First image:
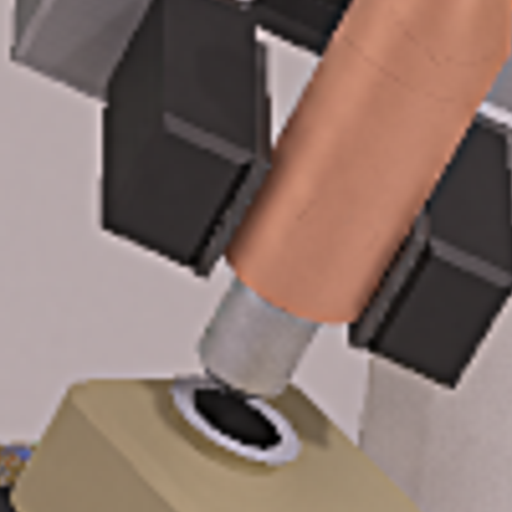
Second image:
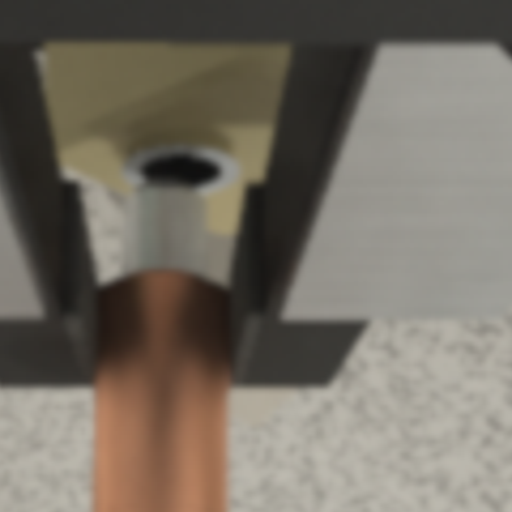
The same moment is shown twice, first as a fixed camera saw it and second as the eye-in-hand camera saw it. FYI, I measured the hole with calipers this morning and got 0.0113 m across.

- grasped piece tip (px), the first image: (234, 378)
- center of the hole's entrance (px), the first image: (235, 418)
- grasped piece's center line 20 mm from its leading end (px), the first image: (316, 231)
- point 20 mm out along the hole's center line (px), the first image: (320, 272)
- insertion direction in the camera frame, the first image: [-0.41, 0.70, 0.59]
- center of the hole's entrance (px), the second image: (180, 171)
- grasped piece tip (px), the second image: (165, 190)
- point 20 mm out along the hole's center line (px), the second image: (180, 316)
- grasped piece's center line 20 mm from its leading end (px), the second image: (163, 338)
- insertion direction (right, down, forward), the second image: [0.00, -0.99, 0.11]
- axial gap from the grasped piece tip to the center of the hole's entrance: 0.0035 m
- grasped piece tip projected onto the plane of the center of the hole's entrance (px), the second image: (165, 165)
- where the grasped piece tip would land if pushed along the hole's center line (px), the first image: (219, 403)
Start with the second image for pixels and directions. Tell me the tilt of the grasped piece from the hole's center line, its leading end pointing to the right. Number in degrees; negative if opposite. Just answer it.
1
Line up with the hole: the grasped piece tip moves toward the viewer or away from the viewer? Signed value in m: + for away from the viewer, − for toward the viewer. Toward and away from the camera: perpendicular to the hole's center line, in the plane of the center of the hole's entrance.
0.0021
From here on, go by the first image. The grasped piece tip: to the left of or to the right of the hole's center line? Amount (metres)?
0.0024 m left
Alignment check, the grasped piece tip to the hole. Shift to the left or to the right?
right
